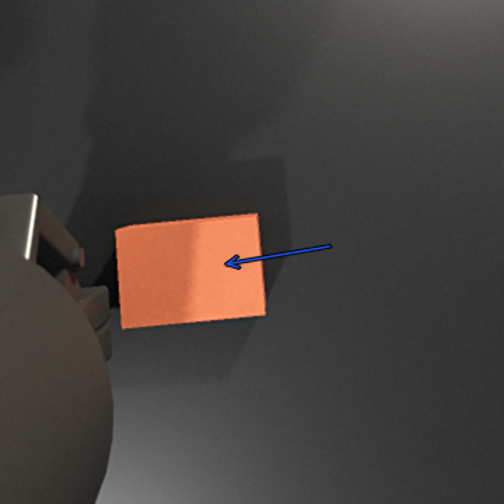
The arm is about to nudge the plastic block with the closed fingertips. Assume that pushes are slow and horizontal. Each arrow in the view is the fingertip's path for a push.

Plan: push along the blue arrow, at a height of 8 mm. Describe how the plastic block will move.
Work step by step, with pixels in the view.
The push goes from [329, 246] to [227, 263].
In the view, it goes mostly left.
The center of mass is at [193, 267].
The push's line passes through the center of mass.
Pushing left, through the center of mass, slides it with almost no turn.
Answer: It slides along with almost no turn.
